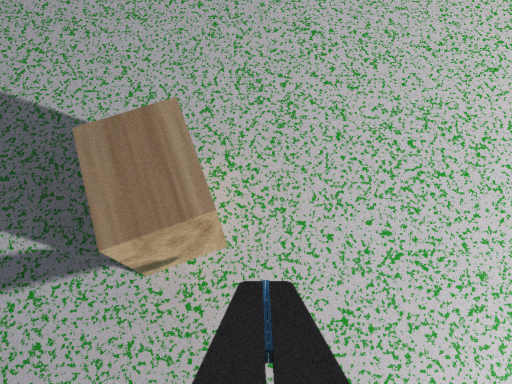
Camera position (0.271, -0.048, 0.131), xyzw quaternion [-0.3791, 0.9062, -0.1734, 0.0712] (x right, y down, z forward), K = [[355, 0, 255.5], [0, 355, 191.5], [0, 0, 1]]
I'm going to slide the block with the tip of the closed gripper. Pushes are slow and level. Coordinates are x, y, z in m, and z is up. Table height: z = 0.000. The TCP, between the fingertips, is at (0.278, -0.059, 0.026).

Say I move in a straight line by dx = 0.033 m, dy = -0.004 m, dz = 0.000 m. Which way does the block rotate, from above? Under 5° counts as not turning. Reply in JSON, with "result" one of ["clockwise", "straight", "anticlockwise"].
{"result": "anticlockwise"}

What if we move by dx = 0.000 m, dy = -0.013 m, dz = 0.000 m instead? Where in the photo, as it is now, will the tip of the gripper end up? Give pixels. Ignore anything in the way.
(295, 255)

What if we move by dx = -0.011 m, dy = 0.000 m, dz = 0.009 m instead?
(297, 311)

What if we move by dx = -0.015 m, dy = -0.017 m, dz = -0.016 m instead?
(332, 287)
